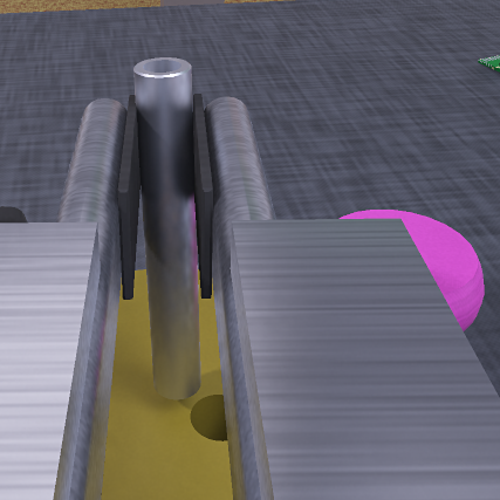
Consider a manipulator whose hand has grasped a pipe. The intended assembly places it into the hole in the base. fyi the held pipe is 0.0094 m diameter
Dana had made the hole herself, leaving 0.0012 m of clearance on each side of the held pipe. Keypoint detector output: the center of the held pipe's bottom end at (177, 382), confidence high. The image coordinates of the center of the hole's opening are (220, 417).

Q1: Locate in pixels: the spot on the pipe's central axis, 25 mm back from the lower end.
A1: (172, 277)

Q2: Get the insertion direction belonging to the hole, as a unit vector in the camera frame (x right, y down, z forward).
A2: [0.01, 0.88, 0.47]

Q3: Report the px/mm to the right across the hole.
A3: 5.1

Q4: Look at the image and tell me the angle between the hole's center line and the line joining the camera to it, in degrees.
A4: 43

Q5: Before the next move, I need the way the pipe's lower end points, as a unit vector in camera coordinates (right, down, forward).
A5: [0.04, 0.90, 0.43]

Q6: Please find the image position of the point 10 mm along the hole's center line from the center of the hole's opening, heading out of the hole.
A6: (221, 379)

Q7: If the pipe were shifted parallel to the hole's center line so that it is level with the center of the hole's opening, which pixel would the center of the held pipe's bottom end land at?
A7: (177, 401)

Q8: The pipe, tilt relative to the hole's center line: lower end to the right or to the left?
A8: right

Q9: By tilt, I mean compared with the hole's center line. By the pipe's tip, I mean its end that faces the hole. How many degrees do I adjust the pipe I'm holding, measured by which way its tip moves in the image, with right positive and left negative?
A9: -2°

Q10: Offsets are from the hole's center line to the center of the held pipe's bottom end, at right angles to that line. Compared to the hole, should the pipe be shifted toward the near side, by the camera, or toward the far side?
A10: Toward the near side, 3.8 mm.

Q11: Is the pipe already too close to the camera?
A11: No

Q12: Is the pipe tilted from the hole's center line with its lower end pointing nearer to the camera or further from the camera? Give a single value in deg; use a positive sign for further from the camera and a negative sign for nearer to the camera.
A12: -2
